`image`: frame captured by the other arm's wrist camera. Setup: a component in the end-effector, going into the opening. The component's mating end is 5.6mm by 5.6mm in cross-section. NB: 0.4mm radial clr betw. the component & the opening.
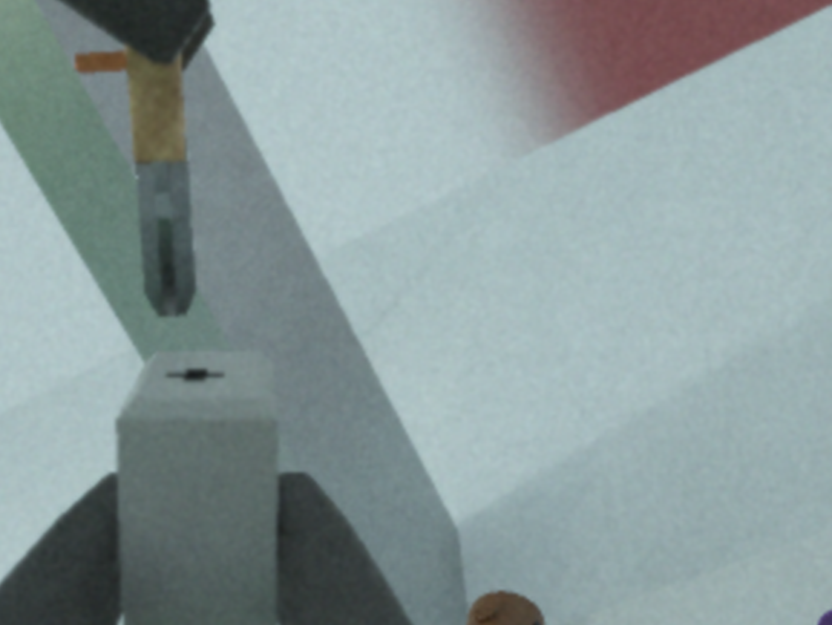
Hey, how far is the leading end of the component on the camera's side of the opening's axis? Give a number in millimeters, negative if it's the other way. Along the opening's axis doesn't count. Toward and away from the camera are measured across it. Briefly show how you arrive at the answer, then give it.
Tip at (172, 316), opening at (195, 375)
Gap along the axis ≈ 5.9 mm
Pushed straight in, it lands at (173, 368)
Its miss has a component of 7.0 px further from the camera
Scale that way ≈ 1.87 px/mm
Offset = 7.0 / 1.87 = 3.7 mm
So: -3.7
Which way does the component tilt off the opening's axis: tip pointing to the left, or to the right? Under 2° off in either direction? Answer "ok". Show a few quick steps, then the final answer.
Tip at (172, 316)
20 mm back along its center line: (159, 129)
If it were straight, that would be at (168, 128)
The difference has a component of 9.4 px to the left
At about 9.44 px/mm, that's 9.4 / 9.44 = 1.0 mm
Its tail end leans asin(1.0 / 20) = 3° that way, so its tip points to the right
So: Right
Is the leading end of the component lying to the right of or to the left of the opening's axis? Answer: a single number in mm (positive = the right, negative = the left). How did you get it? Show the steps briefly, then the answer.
Tip at (172, 316), opening at (195, 375)
Gap along the axis ≈ 5.9 mm
Pushed straight in, it lands at (173, 368)
Its miss has a component of 21.7 px to the left
Scale that way ≈ 9.11 px/mm
Offset = 21.7 / 9.11 = 2.4 mm
So: -2.4
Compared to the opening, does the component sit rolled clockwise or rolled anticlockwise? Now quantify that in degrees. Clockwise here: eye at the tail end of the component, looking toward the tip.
Anticlockwise, 1°
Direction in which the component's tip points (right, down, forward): [0.05, 0.98, 0.17]
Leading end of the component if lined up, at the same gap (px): (194, 321)
